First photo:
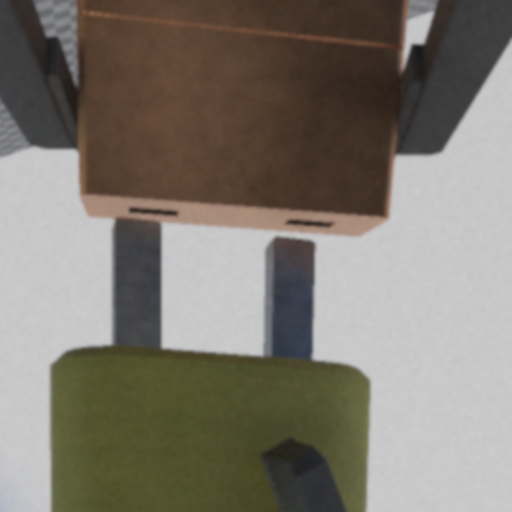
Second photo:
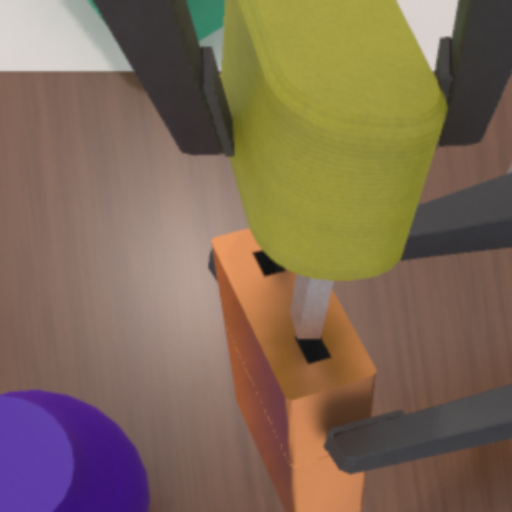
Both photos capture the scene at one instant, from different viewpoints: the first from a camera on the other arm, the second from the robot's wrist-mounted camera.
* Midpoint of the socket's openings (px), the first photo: (232, 217)
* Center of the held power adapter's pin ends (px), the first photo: (215, 232)
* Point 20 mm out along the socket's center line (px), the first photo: (227, 366)
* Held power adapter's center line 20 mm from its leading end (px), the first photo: (213, 379)
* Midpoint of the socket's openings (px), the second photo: (290, 303)
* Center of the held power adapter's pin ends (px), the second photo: (290, 282)
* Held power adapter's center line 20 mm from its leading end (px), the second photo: (309, 176)
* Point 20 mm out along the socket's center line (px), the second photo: (285, 204)
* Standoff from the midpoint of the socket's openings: 2 mm
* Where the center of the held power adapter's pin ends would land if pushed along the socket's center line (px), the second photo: (291, 292)
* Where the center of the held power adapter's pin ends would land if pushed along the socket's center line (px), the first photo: (216, 215)
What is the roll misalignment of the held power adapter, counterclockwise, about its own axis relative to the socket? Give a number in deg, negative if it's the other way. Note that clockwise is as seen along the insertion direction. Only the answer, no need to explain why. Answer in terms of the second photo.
-9
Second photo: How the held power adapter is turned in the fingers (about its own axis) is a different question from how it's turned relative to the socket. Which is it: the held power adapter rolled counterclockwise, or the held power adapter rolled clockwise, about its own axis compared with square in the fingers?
Counterclockwise
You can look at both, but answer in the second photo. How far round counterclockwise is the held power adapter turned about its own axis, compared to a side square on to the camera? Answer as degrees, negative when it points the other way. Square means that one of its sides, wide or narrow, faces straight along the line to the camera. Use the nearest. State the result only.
+19
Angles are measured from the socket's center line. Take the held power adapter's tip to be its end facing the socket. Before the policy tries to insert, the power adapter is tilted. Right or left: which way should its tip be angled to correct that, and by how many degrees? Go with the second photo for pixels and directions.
Right, 10 degrees
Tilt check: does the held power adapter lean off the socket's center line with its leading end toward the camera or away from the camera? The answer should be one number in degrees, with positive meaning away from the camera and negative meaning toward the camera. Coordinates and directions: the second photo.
-3
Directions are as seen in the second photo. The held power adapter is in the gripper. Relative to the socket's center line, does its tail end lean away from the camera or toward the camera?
Away
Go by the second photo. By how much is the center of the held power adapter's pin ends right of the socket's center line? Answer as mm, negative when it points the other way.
0
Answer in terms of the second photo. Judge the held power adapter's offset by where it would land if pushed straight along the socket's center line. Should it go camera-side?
Yes.
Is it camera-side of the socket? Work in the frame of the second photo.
No.
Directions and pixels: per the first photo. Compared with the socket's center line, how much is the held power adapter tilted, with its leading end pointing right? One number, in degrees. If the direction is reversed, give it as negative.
-1
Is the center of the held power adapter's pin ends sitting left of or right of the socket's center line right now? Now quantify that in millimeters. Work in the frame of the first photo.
2 mm left
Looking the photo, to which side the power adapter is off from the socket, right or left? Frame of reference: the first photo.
Left
